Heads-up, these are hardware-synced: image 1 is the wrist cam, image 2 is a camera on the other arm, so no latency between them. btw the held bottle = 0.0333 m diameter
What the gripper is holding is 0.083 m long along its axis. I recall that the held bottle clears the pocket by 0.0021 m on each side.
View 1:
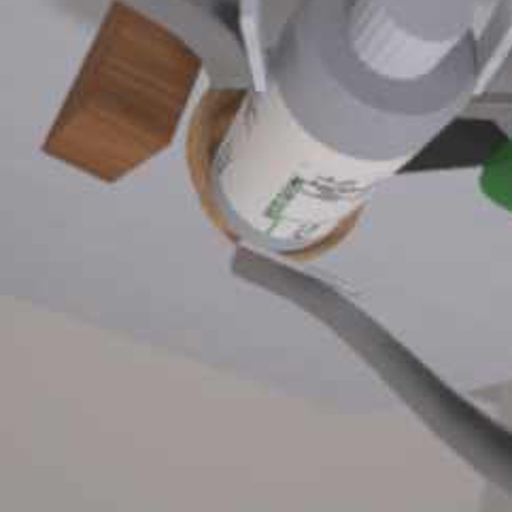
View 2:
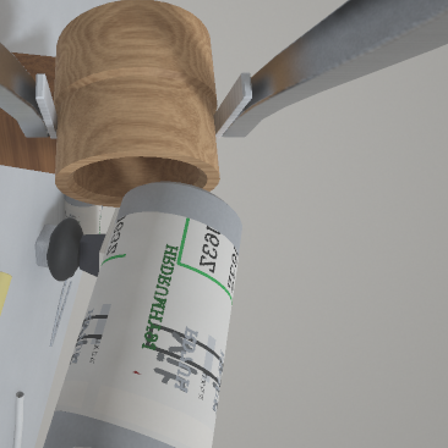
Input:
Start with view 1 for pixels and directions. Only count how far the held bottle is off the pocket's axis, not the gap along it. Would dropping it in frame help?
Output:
No

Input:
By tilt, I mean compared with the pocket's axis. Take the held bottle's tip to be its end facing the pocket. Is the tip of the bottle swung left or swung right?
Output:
It's swung left.

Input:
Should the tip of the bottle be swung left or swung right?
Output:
It should be swung right.

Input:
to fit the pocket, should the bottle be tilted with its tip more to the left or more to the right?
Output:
right

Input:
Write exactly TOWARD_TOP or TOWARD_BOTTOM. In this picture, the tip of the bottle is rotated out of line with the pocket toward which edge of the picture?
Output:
TOWARD_BOTTOM

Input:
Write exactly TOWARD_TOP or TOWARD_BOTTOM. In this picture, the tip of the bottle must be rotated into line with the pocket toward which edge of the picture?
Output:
TOWARD_TOP

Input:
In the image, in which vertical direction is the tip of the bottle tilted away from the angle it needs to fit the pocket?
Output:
Down
